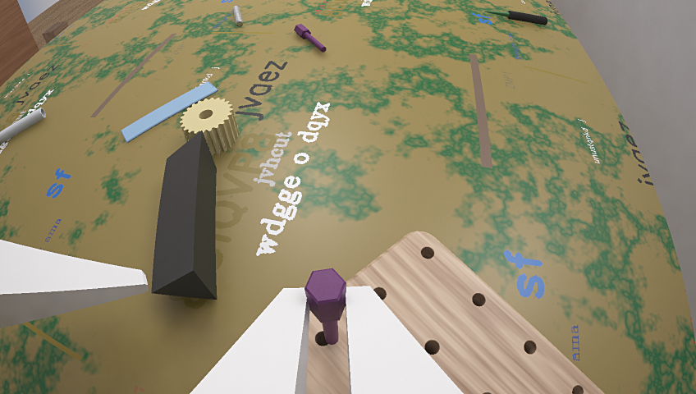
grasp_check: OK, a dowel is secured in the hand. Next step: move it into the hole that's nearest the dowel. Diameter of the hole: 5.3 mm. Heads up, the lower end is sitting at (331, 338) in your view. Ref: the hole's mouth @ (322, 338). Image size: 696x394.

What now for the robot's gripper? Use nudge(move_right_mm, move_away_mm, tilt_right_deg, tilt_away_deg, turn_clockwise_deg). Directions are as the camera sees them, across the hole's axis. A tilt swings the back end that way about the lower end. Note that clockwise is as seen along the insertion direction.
nudge(-3.1, 0.5, 0, 0, 0)
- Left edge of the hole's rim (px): (315, 339)
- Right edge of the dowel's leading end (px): (338, 337)
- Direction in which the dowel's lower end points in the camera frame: [0.00, 0.62, 0.79]
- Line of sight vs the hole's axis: 15°
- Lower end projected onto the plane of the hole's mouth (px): (331, 338)
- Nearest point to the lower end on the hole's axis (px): (322, 338)
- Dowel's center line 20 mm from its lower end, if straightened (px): (329, 320)
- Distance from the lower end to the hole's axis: 0.003 m
